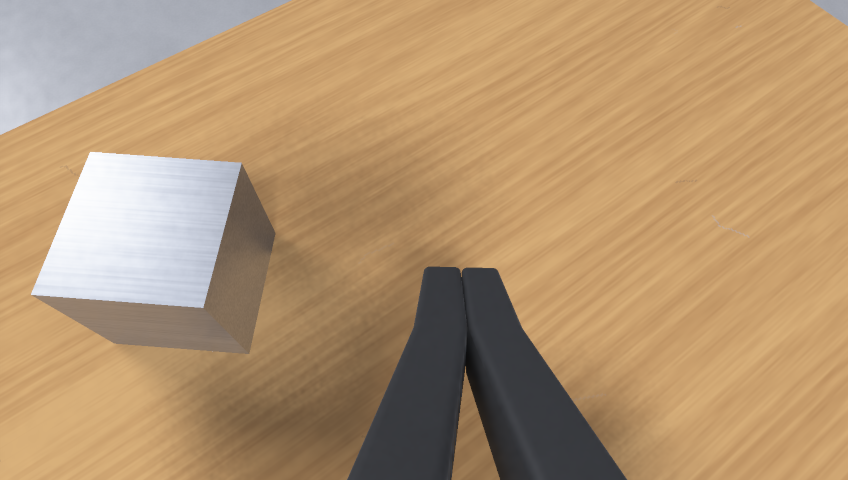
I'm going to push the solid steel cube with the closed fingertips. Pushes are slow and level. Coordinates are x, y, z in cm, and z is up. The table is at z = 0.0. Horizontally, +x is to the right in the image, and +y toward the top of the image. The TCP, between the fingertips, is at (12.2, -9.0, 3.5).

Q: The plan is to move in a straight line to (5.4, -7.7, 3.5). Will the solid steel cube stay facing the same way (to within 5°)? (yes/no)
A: yes

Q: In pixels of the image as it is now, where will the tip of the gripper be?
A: (187, 241)

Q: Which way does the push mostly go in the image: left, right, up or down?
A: left

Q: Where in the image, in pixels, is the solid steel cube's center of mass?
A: (174, 258)
